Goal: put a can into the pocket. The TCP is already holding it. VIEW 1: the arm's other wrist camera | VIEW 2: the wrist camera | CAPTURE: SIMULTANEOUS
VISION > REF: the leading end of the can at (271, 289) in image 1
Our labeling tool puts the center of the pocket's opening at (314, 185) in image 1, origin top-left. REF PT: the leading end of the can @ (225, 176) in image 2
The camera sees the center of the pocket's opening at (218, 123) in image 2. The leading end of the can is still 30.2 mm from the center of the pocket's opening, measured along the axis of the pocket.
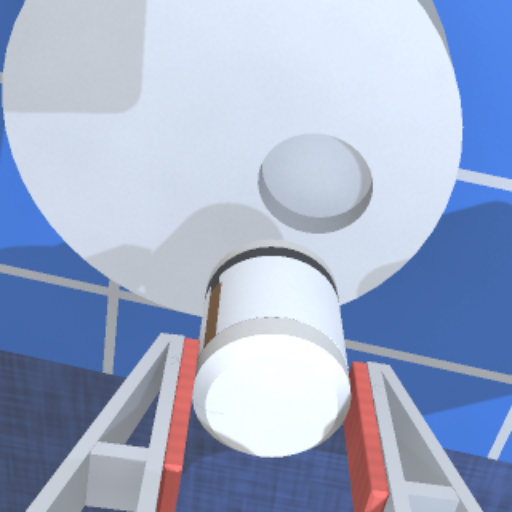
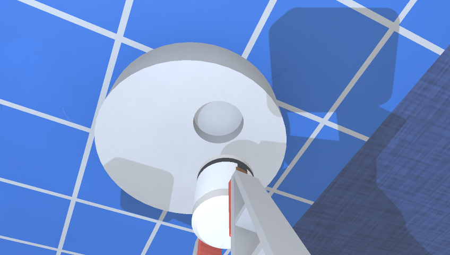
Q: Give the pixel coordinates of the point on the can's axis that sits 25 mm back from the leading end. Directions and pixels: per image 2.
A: (225, 219)
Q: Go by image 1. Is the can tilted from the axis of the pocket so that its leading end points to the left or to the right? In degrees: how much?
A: left, 7 degrees
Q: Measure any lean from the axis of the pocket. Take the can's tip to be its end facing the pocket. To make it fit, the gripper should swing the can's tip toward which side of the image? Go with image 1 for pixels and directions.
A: Right
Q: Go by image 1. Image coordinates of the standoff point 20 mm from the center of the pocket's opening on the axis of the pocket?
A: (306, 239)
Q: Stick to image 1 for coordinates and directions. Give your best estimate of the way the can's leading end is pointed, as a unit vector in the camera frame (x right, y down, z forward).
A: [0.00, -0.43, 0.90]
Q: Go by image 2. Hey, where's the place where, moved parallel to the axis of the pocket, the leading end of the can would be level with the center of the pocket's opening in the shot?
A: (223, 133)
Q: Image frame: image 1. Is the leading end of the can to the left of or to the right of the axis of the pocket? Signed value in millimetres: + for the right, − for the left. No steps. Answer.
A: -4.5
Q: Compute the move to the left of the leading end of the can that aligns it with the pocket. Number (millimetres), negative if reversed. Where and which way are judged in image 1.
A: -4.5
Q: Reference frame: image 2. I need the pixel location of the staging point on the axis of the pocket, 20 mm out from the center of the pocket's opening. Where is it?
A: (218, 149)
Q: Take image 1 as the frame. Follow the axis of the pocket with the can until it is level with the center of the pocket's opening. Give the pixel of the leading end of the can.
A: (290, 200)
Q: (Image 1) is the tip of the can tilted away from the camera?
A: yes
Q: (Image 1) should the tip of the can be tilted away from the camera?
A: no
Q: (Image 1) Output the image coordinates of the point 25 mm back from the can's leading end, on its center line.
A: (271, 388)
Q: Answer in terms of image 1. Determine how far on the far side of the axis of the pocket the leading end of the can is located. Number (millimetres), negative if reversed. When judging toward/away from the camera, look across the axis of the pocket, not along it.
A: 4.6
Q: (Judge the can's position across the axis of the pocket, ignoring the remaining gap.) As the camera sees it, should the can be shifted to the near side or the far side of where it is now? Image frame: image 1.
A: the near side
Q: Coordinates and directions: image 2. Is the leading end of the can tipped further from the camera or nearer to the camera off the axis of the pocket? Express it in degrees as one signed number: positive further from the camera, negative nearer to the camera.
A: 8
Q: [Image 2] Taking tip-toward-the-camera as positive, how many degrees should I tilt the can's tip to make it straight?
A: 8 degrees
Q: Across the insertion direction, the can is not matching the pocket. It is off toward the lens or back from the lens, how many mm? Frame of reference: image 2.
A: Back from the lens, 6.0 mm.
